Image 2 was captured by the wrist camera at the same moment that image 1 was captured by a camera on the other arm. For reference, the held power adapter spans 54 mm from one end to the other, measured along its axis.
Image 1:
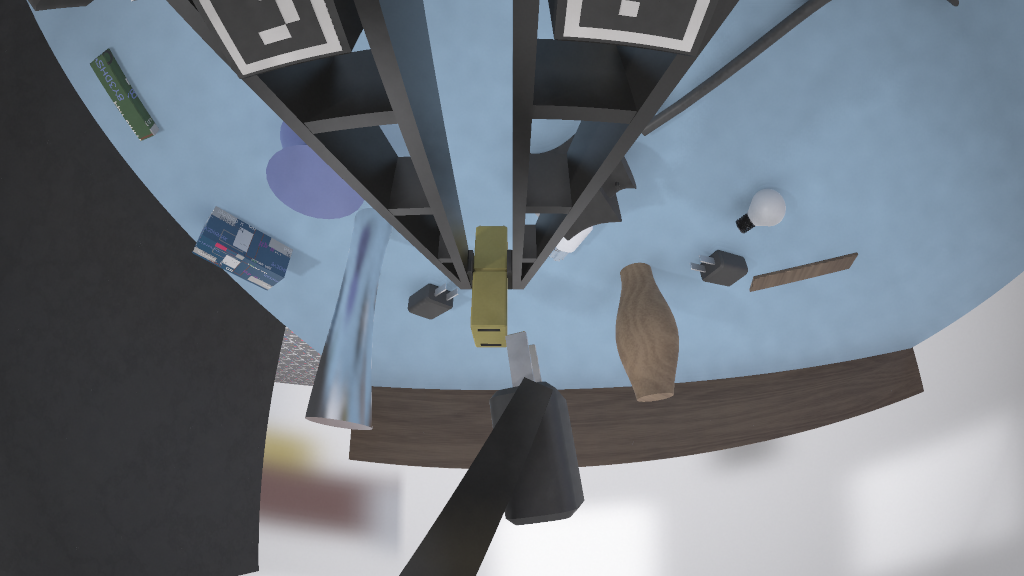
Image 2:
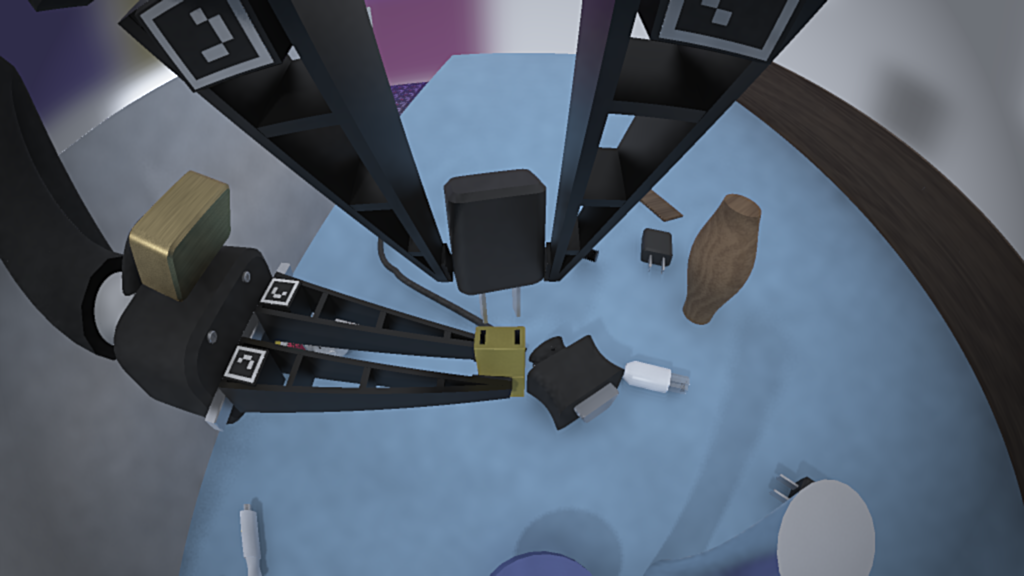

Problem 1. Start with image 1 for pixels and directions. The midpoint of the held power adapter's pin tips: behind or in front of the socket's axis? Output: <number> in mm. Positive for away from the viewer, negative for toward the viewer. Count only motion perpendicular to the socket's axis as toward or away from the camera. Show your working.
Image 1: leading end at (520, 340), socket at (489, 337)
Image 2: leading end at (500, 315), socket at (500, 337)
Let g be the gap along the axis, d the offset away from image 1's camera, and s the offset to the right in image 1
s ≈ 9.8 mm
In image 1 it looks 0.5 mm out along the axis: 0.93 g + 0.36 d - 0.02 s = 0.5
In image 2 it looks 0.7 mm across the axis (right is positive): 0.99 d + 0.1 s = 0.7
Solving: g = 0.9 mm, d = -0.3 mm
So: -0.3

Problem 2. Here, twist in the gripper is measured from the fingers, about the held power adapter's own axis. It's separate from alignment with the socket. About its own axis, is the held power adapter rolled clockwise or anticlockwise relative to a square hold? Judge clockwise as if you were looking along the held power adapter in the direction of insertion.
anticlockwise

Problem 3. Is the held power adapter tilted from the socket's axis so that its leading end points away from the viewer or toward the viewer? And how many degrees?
1° away

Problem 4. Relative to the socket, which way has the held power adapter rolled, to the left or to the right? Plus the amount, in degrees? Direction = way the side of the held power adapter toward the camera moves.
16° left
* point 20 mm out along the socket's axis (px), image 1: (488, 400)
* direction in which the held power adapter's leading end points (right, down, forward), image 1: [-0.14, -0.87, 0.48]
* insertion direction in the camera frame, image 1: [0.00, -0.88, 0.48]
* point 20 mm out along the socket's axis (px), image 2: (497, 300)
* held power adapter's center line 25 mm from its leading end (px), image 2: (497, 260)
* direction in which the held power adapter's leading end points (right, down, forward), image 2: [0.02, 0.79, 0.61]
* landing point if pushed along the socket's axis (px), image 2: (500, 316)
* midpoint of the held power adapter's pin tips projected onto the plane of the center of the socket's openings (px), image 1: (520, 337)
